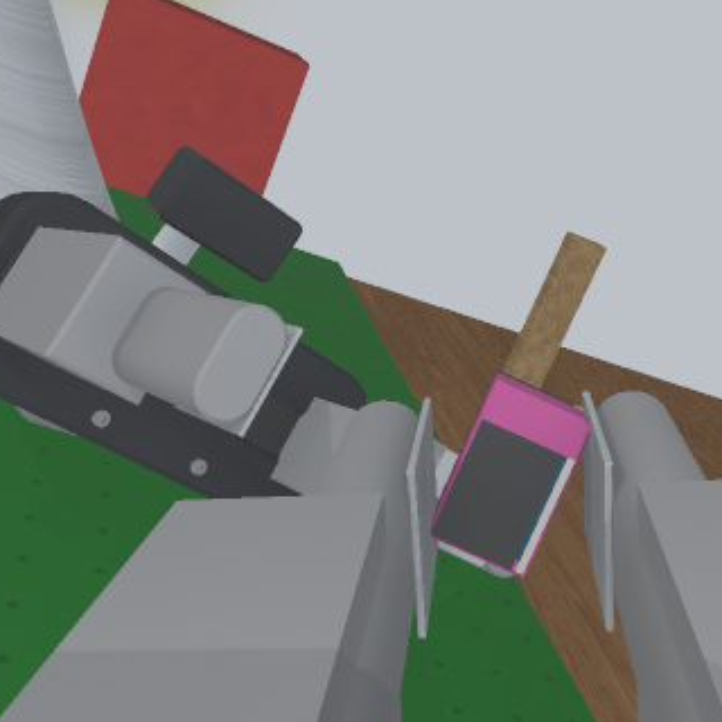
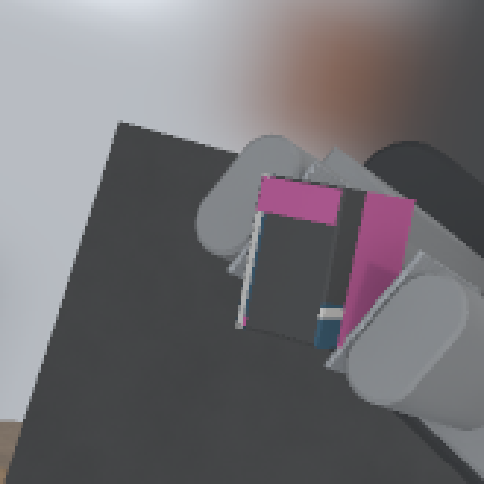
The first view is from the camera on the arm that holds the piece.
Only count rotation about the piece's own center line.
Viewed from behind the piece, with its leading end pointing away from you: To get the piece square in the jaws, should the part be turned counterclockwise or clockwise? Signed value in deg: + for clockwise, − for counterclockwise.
-27

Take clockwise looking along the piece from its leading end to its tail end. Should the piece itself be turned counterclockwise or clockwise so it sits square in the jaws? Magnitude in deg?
clockwise, 27°

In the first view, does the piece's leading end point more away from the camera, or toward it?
away

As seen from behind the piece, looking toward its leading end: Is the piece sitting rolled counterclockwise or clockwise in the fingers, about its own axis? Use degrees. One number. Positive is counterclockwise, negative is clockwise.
-27

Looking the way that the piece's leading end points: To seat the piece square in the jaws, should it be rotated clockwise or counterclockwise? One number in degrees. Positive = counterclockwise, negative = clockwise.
27
